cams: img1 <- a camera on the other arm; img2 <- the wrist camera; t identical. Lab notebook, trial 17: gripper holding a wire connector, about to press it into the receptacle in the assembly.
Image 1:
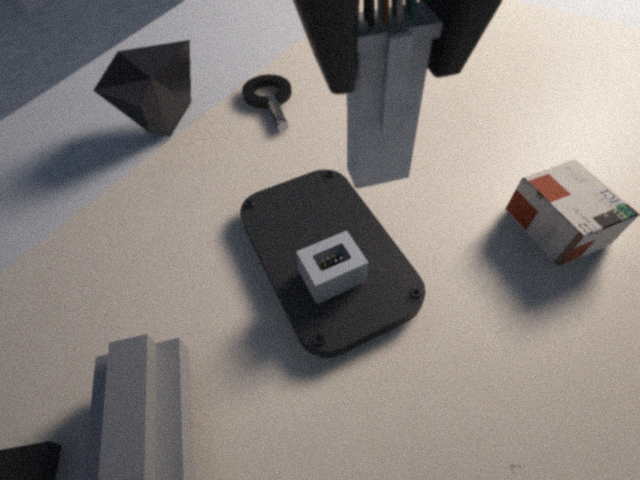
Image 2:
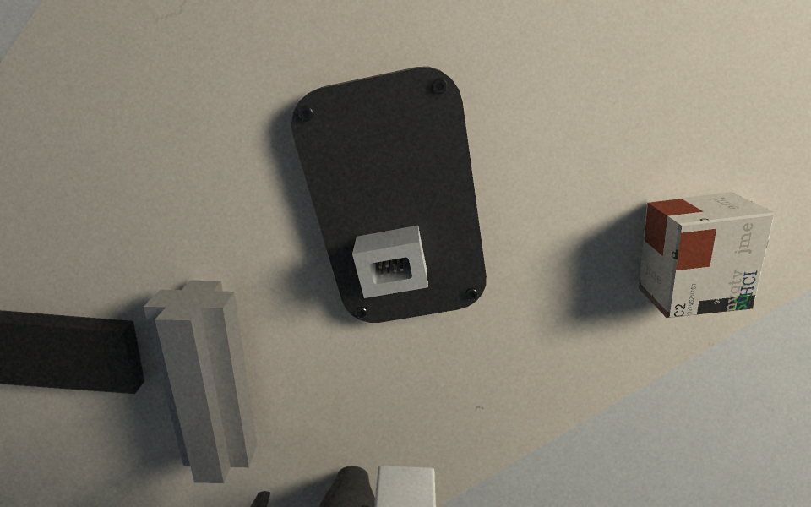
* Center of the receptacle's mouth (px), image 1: (331,256)
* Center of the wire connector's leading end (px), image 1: (377,173)
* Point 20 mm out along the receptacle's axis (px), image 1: (331,219)
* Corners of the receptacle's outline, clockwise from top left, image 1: (311,255), (342,242), (352,258), (321,271)
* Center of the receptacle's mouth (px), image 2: (390,270)
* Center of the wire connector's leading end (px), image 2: (405,477)
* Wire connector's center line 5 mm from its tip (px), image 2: (405,500)
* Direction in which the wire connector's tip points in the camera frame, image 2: [0.03, -0.40, 0.91]
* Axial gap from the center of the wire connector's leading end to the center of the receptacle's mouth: 0.0542 m
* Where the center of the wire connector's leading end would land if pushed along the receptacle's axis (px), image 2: (405,323)
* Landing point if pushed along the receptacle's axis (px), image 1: (361,300)
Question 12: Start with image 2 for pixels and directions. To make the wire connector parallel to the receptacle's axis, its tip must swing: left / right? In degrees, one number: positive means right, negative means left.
-1.6
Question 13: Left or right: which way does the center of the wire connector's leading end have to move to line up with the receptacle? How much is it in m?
Left, 0.0048 m
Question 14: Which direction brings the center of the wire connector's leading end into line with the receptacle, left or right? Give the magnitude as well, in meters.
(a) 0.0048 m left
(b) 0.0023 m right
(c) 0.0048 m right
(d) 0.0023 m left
a
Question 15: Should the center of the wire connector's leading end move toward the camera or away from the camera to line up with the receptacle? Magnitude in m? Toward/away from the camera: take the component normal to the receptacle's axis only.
Toward, 0.0179 m
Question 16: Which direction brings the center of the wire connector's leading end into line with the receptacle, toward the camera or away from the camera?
Toward
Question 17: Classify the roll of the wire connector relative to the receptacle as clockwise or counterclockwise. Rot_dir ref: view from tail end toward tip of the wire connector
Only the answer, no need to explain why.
Clockwise
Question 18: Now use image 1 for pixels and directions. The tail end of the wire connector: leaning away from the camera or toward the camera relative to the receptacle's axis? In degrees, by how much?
Away, 0.8°
